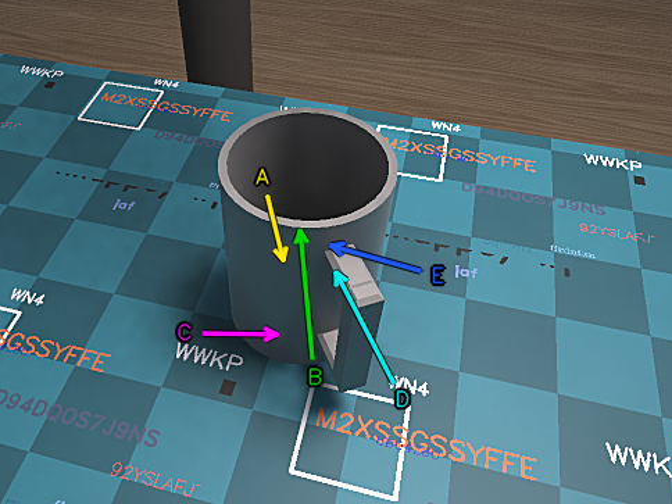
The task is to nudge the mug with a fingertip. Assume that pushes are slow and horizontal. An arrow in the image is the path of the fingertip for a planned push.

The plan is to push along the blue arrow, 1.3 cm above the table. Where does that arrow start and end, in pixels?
From (419, 270) to (331, 245)

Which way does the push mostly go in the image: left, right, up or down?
left

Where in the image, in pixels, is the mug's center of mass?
(307, 260)

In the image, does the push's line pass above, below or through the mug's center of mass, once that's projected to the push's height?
Above it

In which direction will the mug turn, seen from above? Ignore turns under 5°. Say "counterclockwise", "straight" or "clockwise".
counterclockwise
